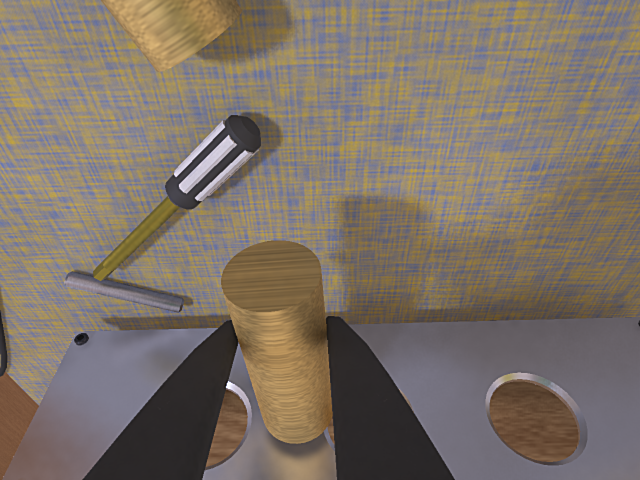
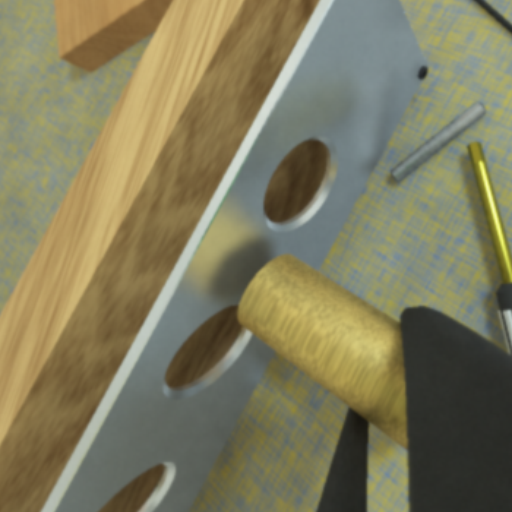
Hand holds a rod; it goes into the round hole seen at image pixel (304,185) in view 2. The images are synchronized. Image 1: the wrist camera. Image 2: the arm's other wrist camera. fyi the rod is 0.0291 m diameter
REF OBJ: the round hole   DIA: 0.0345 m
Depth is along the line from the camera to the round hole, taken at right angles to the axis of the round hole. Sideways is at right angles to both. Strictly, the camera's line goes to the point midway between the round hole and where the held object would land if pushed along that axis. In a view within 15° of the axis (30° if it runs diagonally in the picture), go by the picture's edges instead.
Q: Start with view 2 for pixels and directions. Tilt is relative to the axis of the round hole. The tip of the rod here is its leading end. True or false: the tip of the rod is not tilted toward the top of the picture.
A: True
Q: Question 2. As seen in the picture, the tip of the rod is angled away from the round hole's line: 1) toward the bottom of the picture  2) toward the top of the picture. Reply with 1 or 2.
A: 1
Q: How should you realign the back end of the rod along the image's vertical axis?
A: Tilt it down
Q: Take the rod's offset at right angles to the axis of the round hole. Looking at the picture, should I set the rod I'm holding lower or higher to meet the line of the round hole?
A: higher
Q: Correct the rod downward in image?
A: No
